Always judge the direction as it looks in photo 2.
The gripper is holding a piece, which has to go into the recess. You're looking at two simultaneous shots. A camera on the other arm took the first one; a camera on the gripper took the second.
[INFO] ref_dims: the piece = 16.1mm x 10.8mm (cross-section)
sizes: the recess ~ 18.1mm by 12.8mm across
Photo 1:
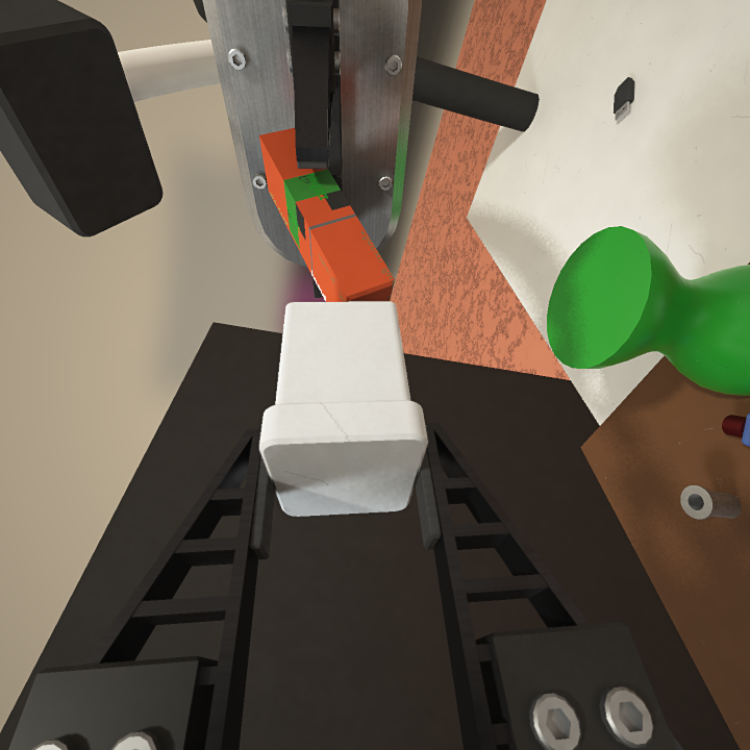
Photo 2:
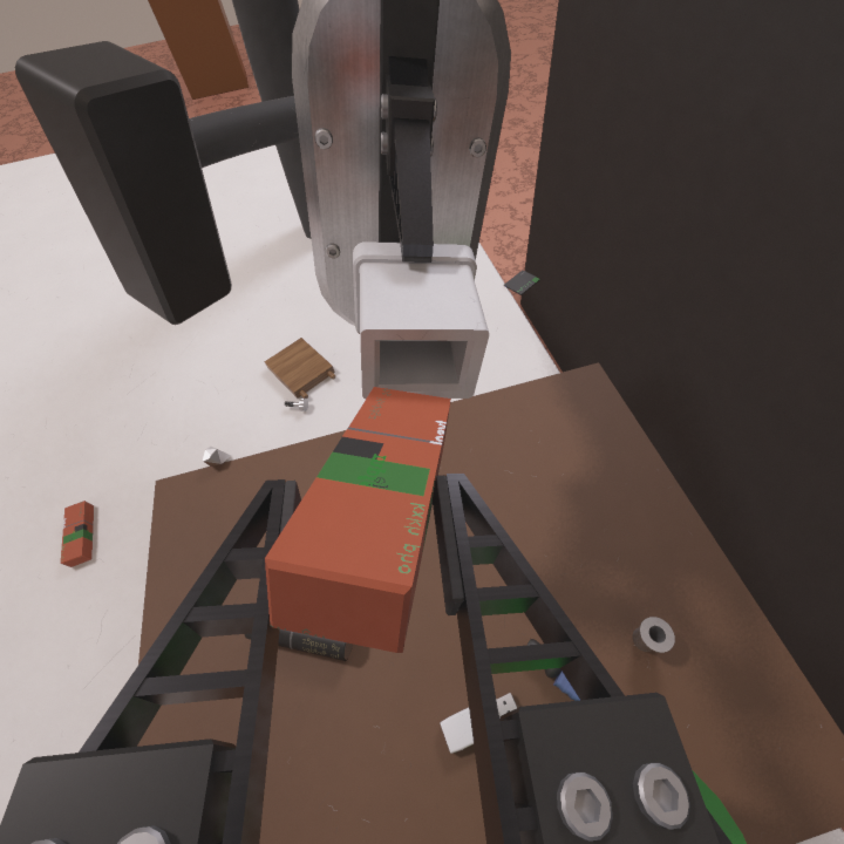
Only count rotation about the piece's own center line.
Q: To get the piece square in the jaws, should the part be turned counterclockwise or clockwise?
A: counterclockwise

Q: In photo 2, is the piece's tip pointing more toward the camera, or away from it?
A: away

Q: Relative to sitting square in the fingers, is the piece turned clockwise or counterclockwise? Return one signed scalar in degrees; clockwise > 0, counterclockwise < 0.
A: 4
